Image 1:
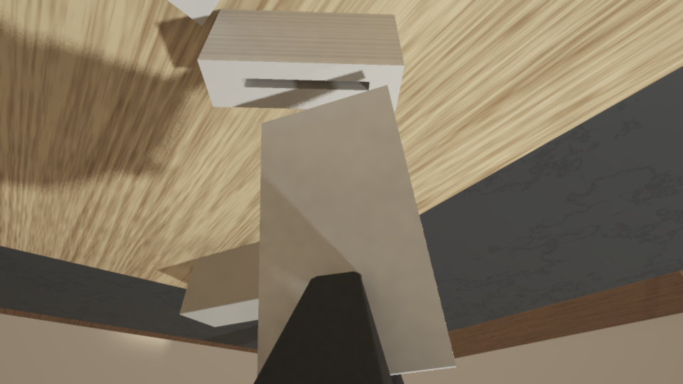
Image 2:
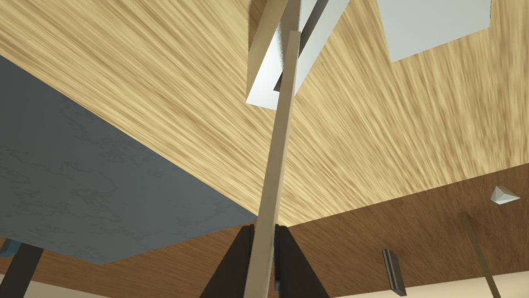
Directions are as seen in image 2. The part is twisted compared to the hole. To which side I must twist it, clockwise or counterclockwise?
Clockwise

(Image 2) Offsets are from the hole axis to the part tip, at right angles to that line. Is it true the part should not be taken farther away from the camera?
Yes

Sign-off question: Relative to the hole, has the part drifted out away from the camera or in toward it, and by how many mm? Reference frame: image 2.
Out away from the camera, 6.5 mm

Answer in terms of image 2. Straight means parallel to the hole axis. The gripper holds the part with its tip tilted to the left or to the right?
The tip is tilted to the right.

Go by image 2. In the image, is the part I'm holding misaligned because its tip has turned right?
Yes

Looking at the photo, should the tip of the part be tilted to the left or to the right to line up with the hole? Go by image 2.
To the left.

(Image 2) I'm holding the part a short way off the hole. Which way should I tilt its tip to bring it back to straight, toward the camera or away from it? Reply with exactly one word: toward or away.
away

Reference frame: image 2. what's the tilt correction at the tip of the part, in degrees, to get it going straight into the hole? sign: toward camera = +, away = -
-2°

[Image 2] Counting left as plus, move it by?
-4.4 mm

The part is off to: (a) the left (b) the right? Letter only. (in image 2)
a

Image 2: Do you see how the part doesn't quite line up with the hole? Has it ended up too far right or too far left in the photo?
It's ended up too far left.
